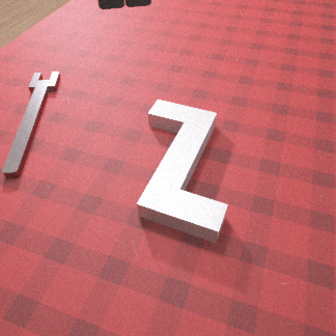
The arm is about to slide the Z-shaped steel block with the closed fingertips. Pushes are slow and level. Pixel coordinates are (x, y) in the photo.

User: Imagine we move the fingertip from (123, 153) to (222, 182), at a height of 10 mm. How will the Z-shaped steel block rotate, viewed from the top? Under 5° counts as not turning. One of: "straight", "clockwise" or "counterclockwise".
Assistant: counterclockwise
